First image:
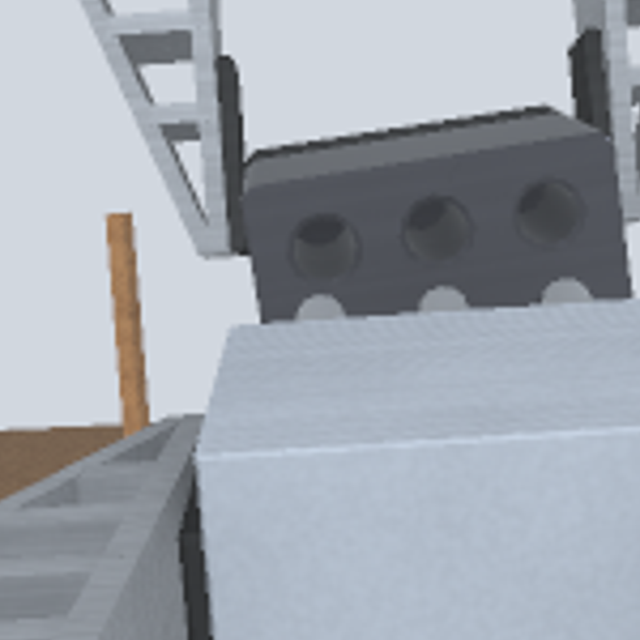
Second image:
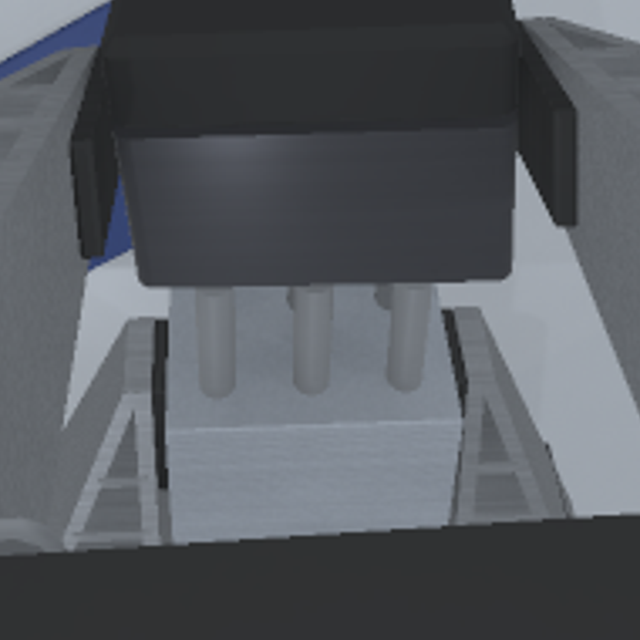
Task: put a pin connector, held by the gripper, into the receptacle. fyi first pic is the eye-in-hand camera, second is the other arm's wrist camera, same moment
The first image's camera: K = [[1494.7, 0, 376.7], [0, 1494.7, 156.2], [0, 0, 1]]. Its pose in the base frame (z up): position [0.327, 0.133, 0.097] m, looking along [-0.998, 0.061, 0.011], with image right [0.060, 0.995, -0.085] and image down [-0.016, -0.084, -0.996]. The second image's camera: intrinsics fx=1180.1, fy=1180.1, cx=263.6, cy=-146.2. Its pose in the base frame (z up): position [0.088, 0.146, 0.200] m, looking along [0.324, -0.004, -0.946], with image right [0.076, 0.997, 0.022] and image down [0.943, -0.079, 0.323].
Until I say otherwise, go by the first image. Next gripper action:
Tilt the pin connector's rear end 4 degrees right and 5 degrees up in the image, pivoting on its tip. Roll it 4 degrees counterclockwise, as seen from its rear end. Move the pin connector 1.2 mm right and 5.4 mm up in the image. Then push it straight in.
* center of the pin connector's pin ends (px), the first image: (447, 368)
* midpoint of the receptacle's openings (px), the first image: (445, 287)
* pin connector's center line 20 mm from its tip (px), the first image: (459, 450)
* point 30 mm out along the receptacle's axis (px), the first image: (486, 362)
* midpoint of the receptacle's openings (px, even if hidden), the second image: (322, 192)
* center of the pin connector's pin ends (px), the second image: (311, 236)
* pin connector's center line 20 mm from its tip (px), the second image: (307, 339)
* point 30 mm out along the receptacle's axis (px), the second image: (334, 371)
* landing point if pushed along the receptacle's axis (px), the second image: (305, 162)
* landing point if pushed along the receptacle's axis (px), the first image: (433, 337)
